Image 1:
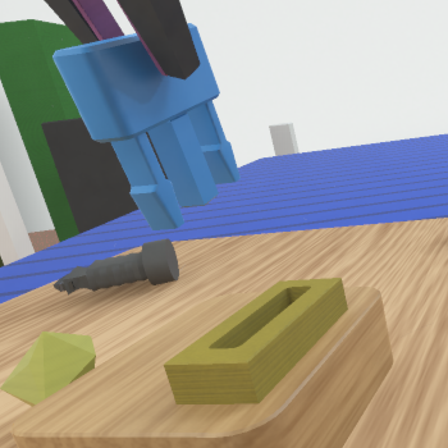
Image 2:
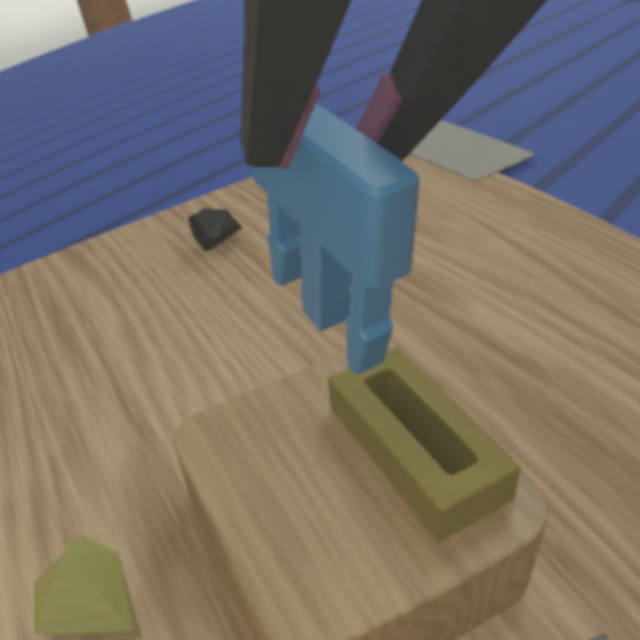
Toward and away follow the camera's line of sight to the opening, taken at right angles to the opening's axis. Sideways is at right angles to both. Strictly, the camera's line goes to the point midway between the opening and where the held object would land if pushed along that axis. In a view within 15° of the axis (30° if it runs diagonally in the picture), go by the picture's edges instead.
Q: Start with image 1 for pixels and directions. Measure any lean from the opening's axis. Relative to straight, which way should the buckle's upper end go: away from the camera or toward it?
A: Its upper end should go away from the camera.
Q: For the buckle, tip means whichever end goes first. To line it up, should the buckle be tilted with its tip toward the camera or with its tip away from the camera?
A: Tilt it 10.1° with its tip toward the camera.
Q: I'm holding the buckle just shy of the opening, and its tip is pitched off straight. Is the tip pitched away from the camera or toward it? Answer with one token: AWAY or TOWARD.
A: AWAY
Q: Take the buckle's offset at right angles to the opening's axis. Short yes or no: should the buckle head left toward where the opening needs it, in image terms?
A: No
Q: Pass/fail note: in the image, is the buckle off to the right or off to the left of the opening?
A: Off to the left
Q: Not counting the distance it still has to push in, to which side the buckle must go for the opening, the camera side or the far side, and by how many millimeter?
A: To the camera side, 17 mm.
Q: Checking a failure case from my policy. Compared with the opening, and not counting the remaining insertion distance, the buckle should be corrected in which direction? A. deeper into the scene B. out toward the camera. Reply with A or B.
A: B
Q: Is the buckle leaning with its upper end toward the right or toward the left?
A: Its upper end is leaning toward the left.
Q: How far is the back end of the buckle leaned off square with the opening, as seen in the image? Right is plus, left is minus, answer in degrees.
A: -5.7°
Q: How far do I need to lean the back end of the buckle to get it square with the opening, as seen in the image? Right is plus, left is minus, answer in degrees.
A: 5.7°
